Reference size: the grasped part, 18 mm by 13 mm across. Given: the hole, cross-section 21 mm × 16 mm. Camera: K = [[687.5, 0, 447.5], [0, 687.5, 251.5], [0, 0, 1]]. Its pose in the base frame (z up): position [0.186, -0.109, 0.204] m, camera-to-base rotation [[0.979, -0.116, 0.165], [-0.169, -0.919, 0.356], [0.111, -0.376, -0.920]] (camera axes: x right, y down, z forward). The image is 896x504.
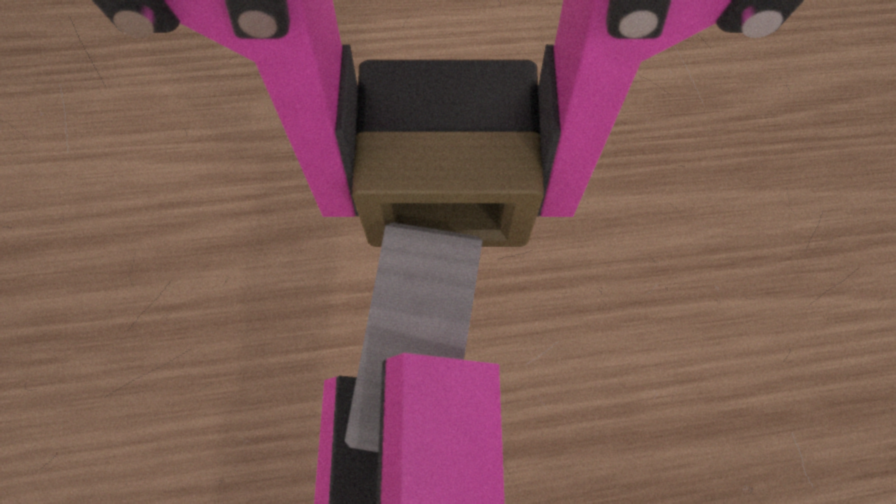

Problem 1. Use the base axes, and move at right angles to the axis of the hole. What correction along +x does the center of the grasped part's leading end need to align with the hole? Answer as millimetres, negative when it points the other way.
+2

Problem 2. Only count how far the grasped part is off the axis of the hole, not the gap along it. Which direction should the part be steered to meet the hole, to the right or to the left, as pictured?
It should be steered to the right.

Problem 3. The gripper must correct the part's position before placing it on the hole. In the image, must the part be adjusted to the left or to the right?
To the right

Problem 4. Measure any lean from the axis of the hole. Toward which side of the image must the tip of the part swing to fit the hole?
Left

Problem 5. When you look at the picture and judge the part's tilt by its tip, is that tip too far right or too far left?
The tip is too far right.

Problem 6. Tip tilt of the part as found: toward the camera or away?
As found, the tip is tilted 7° toward the camera.

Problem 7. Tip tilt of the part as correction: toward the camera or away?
As correction, the tip should be tilted 7° away from the camera.

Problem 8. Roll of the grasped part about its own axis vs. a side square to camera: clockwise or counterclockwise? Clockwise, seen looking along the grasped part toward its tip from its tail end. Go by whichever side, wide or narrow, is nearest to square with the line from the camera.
counterclockwise

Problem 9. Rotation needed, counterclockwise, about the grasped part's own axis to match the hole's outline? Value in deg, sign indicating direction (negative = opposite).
0

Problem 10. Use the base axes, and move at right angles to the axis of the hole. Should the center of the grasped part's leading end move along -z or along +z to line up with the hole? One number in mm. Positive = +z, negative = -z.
+2

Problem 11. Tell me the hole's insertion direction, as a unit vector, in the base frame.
[0.16, 0.98, 0.06]

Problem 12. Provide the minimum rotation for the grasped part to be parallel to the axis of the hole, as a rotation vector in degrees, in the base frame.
[-7, 1, 9]

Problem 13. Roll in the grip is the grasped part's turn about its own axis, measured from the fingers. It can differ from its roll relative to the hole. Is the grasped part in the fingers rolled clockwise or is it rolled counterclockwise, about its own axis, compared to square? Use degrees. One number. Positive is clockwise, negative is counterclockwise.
-30

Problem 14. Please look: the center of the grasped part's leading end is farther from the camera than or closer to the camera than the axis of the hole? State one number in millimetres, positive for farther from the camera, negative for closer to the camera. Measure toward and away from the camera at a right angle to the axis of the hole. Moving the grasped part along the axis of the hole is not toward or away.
+2

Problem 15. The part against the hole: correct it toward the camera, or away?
toward the camera

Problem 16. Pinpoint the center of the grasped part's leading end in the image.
(435, 236)

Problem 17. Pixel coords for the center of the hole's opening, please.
(447, 223)

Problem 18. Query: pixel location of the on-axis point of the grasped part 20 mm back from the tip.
(418, 339)

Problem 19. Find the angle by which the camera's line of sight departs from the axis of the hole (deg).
69°

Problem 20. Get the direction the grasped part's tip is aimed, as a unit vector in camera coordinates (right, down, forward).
[0.16, -0.96, 0.21]

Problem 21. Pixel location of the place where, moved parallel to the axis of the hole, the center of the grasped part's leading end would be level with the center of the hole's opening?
(435, 226)

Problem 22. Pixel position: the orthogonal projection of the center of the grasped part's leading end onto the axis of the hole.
(447, 233)
